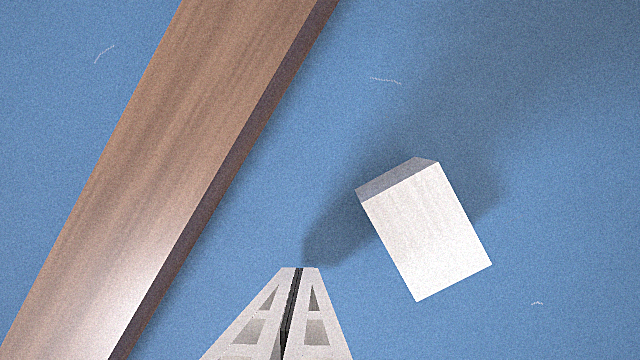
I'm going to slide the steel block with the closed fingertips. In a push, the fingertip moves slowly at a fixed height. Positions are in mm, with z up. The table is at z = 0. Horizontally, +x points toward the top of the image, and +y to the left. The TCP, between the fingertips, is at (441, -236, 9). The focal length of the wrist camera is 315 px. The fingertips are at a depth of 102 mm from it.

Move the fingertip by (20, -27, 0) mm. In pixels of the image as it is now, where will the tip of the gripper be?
(386, 221)

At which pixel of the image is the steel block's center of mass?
(415, 222)

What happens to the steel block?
It slides, and turns clockwise by about 25° (seen from above).
